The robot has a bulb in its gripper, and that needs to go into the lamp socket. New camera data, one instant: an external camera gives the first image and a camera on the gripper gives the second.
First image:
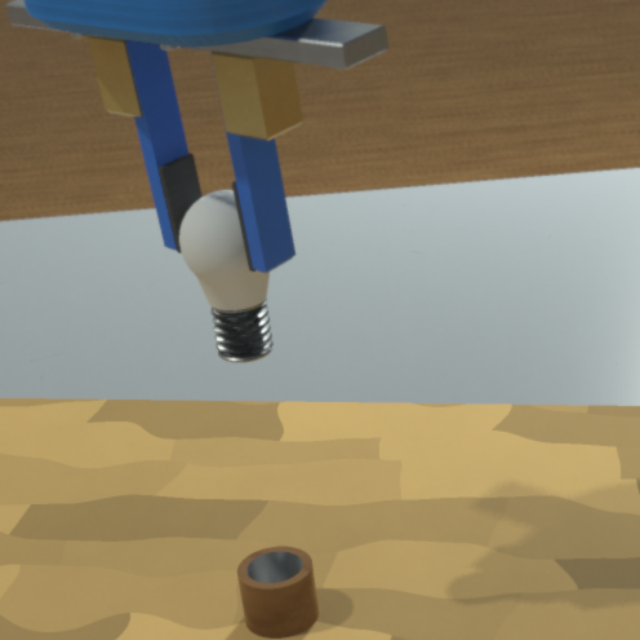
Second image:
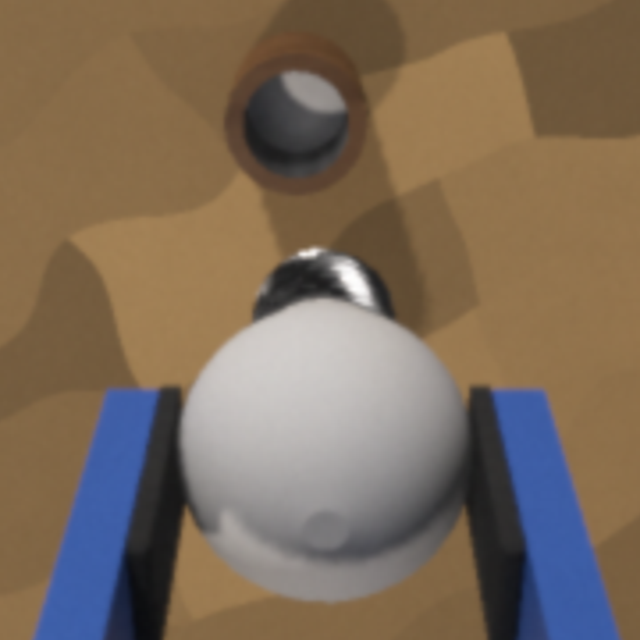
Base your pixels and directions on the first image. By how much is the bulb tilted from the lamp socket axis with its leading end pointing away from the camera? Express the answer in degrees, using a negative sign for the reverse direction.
0
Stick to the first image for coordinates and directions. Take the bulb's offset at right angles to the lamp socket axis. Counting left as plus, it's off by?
-1.1 mm
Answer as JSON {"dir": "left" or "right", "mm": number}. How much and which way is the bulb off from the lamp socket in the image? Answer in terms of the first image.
{"dir": "right", "mm": 1.1}
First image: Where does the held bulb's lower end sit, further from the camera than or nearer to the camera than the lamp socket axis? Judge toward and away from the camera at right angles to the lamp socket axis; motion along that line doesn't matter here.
nearer
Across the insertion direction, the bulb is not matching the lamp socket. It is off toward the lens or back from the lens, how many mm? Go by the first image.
Toward the lens, 4.8 mm.
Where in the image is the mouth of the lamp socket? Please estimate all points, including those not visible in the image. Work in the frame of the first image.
(274,567)
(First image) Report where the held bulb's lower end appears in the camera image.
(245,351)
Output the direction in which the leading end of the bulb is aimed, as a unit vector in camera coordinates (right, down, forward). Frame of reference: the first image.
[0.07, 0.87, 0.50]
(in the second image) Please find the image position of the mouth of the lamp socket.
(295,126)
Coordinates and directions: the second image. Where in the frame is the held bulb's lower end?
(323,313)
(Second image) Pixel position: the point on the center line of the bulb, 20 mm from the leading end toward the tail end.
(324,385)
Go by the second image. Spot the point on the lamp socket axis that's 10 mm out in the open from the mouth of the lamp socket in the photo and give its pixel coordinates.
(295,140)
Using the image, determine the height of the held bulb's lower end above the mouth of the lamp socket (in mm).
79.9
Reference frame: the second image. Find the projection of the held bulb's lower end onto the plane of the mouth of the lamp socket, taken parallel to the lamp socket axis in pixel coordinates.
(320,139)
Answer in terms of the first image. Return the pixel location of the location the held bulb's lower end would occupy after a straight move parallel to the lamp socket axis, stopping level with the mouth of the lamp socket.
(279,574)
